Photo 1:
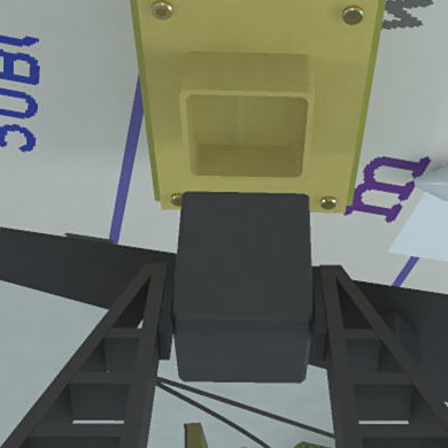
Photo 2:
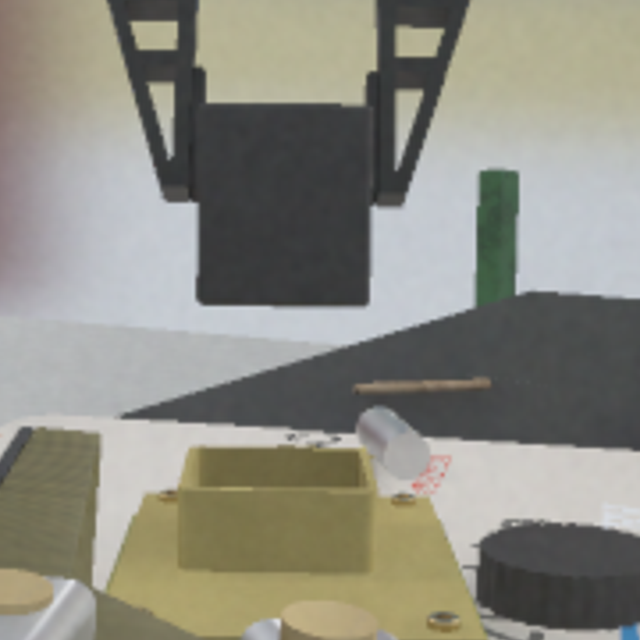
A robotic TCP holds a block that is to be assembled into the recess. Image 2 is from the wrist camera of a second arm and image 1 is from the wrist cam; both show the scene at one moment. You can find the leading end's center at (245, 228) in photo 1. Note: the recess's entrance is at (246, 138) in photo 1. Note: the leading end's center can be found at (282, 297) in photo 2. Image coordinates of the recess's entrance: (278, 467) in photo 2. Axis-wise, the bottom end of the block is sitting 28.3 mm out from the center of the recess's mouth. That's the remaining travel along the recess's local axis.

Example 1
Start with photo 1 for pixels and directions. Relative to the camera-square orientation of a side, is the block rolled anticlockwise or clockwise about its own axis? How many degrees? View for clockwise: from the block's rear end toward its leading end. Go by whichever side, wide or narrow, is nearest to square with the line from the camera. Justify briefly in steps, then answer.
Across its leading end, its midline runs from (189, 227) to (301, 229)
Square to the camera, that would run from (189, 226) to (301, 229)
So it's rolled about 1° anticlockwise
Answer: Anticlockwise, 1 degree
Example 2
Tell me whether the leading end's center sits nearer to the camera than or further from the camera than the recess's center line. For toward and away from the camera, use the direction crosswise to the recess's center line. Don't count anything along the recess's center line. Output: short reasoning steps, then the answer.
Photo 1: leading end at (245, 228), recess at (246, 138)
Photo 2: leading end at (282, 297), recess at (278, 467)
Let g be the gap along the axis, d the offset away from photo 1's camera, and s the offset to the right in photo 1
s ≈ 0.3 mm
In photo 1 it looks 20.1 mm out along the axis: 0.72 g + 0.69 d = 20.1
In photo 2 it looks 27.7 mm out along the axis: 0.97 g - 0.23 d = 27.7
Solving: g = 28.4 mm, d = -0.5 mm
Answer: Nearer
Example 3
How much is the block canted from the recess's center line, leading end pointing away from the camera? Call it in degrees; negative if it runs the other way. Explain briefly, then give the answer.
If it were straight, the block would be seen about 53° from end-on
It's seen about 53° from end-on
Its rear end leans 53 - 53 = 0°
Answer: 0
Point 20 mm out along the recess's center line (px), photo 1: (244, 201)
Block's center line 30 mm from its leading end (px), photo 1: (242, 347)
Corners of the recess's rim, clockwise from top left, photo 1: (185, 94), (308, 97), (301, 177), (191, 175)
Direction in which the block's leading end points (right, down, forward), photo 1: [0.00, -0.78, 0.63]
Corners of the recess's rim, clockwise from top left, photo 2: (197, 447), (359, 449), (369, 489), (186, 486)
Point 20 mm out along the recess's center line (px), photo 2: (280, 348)
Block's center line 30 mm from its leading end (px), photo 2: (285, 113)
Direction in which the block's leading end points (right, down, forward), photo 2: [0.00, 0.98, 0.20]
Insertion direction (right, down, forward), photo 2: [0.00, 0.98, 0.20]
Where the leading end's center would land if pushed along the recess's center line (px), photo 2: (280, 466)
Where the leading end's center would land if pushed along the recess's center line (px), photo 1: (248, 136)
